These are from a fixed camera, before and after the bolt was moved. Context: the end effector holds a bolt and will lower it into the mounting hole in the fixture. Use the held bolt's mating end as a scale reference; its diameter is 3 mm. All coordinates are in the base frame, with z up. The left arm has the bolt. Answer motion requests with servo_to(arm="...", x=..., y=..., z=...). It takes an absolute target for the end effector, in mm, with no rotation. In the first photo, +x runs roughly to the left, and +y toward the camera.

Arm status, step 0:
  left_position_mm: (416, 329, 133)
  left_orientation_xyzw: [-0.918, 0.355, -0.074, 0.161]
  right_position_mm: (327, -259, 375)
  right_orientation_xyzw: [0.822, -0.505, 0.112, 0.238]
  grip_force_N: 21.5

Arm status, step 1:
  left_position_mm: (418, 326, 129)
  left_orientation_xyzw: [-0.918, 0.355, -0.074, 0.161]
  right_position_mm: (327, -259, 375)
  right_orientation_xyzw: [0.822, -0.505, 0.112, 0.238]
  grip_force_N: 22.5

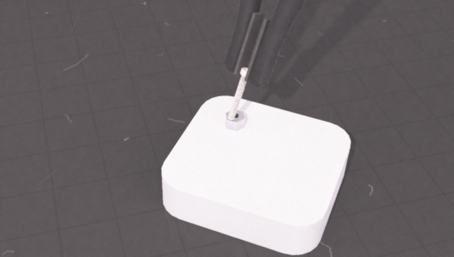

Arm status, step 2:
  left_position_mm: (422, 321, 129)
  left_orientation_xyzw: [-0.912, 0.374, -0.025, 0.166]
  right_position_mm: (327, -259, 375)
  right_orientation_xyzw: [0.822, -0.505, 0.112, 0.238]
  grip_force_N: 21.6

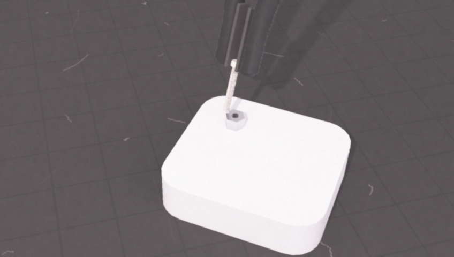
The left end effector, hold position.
servo_to(arm="left", x=422, y=321, z=129)
